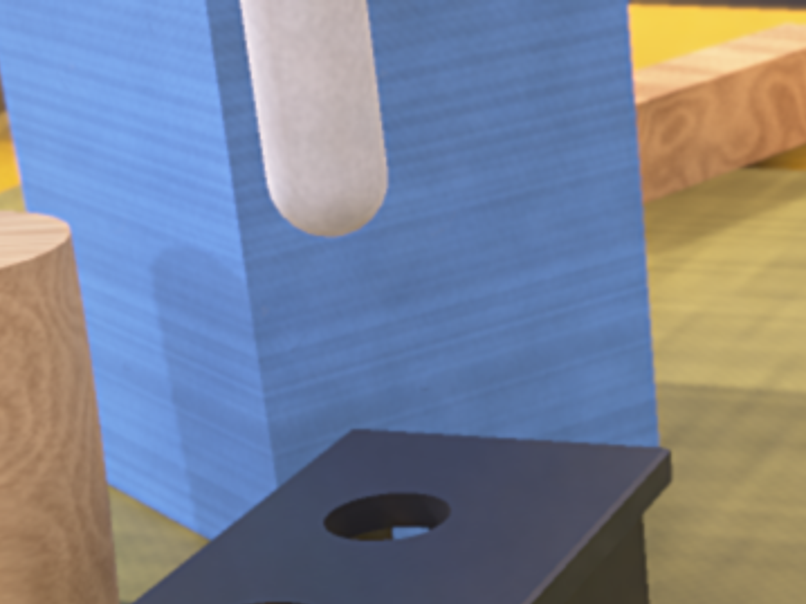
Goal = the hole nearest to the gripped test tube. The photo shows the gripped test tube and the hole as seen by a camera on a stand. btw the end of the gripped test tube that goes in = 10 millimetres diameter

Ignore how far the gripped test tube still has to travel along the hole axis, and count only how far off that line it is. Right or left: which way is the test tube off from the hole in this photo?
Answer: It's off to the left.

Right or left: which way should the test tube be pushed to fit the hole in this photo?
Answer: It should be pushed to the right.

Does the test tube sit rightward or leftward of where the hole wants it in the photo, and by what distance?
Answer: Leftward, 1.4 mm

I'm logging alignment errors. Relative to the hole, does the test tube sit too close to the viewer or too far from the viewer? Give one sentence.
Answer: It sits too close to the viewer.

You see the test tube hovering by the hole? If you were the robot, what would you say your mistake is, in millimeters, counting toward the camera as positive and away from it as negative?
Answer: +3.0 mm
